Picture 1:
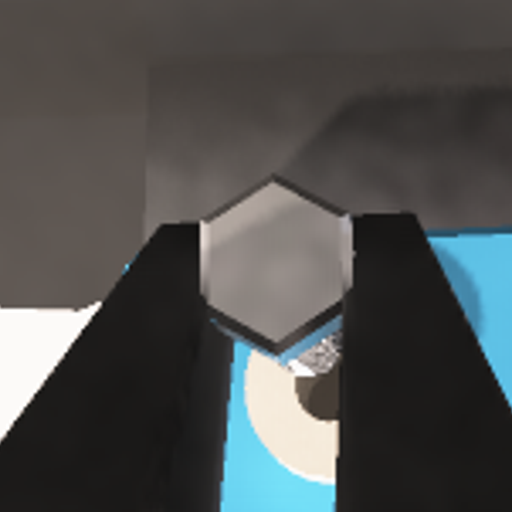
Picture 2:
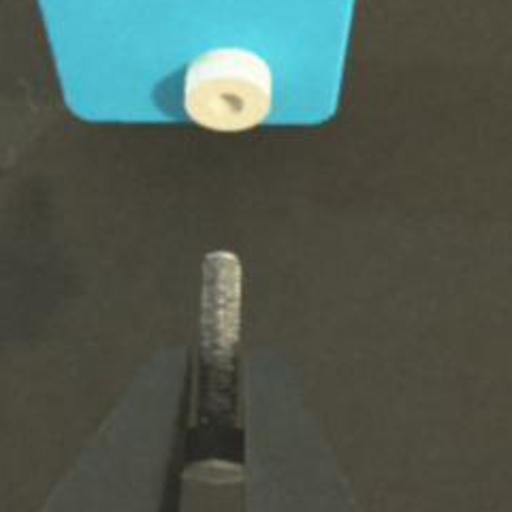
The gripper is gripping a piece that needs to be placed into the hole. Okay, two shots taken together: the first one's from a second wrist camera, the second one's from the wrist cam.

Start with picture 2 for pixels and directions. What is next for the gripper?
It's lined up and straight, so guide it straight in.
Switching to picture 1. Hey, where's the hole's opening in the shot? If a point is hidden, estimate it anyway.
(328, 384)
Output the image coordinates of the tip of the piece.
(307, 337)
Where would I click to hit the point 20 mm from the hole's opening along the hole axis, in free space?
(316, 356)
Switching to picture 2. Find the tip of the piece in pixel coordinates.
(221, 260)
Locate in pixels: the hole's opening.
(227, 104)
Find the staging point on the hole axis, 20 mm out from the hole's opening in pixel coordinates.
(224, 194)
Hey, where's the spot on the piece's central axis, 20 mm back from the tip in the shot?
(217, 386)
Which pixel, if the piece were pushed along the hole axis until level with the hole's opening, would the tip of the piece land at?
(227, 103)
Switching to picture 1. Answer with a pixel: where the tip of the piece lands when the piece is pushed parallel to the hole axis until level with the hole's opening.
(328, 387)
